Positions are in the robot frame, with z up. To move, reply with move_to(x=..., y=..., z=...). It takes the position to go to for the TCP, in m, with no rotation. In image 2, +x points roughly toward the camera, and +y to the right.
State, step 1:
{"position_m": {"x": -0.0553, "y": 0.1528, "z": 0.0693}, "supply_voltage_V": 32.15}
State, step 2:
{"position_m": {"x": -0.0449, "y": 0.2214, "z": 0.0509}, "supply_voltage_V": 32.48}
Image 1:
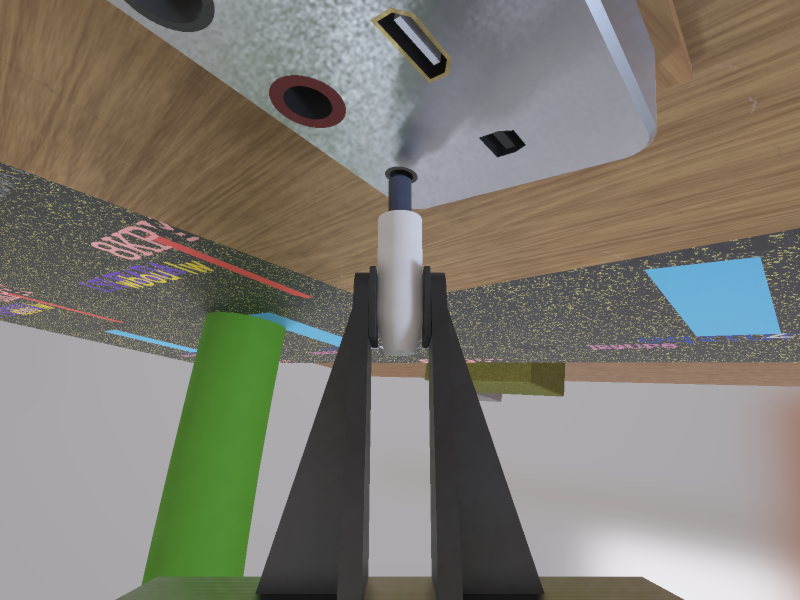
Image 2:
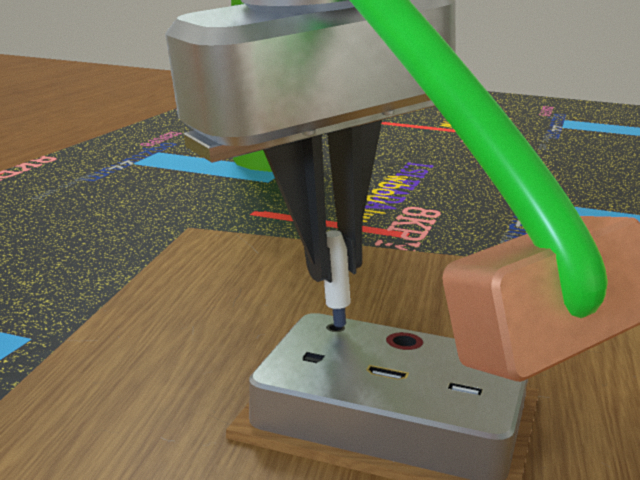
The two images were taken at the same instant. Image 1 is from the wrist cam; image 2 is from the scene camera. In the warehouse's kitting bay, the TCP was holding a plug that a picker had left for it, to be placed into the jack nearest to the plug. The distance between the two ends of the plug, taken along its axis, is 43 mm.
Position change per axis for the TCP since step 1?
{"x": 0.0104, "y": 0.0686, "z": -0.0184}
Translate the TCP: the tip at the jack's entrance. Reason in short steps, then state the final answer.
Now at {"x": -0.0449, "y": 0.2214, "z": 0.0509}
Move by {"x": -0.0029, "y": -0.0020, "z": -0.0029}
x: -0.0449 - 0.0029 = -0.0478
y: 0.2214 - 0.0020 = 0.2194
z: 0.0509 - 0.0029 = 0.0480
Final answer: move_to(x=-0.0478, y=0.2194, z=0.0480)
